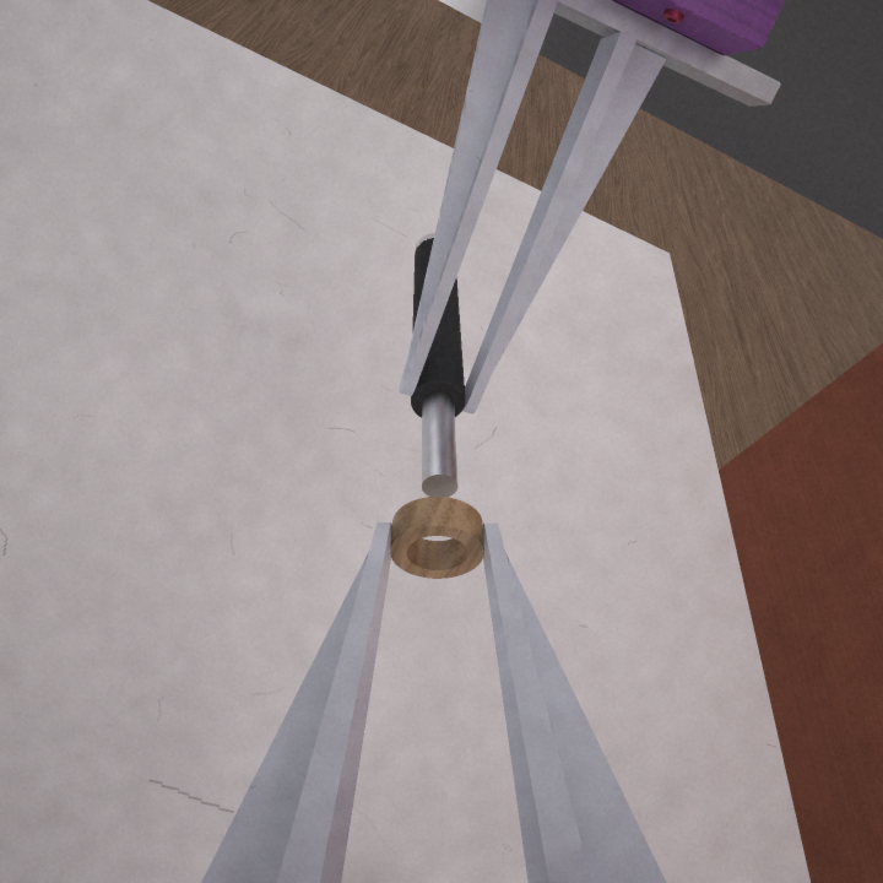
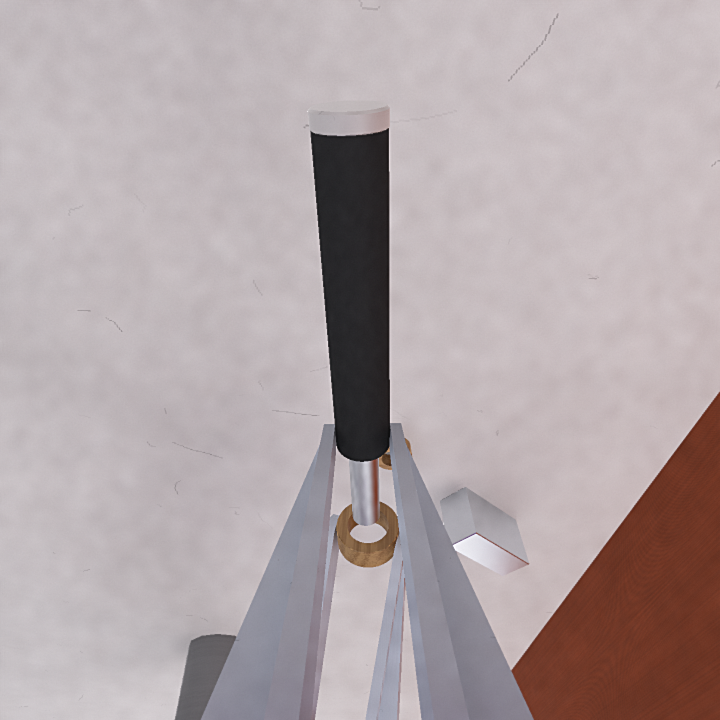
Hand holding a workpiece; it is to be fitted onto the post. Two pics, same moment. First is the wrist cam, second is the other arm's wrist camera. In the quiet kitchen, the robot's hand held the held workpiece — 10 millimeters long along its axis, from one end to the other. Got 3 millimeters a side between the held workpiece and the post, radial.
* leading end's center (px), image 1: (437, 524)
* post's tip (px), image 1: (439, 486)
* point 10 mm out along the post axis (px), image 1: (440, 514)
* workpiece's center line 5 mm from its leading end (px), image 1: (437, 539)
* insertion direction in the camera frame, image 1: [-0.02, -0.70, 0.72]
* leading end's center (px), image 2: (367, 524)
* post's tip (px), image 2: (366, 514)
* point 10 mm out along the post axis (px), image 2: (366, 531)
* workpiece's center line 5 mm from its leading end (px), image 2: (368, 532)
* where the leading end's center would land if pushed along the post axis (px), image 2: (367, 506)
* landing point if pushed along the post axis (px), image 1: (437, 494)
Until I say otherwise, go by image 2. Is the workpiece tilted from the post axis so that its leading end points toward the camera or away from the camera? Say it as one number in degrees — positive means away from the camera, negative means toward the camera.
-2
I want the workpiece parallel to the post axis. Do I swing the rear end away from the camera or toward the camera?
toward
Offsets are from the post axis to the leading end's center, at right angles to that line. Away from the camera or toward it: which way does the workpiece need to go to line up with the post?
toward
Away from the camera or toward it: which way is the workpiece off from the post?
away
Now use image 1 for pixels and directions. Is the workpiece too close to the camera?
No.
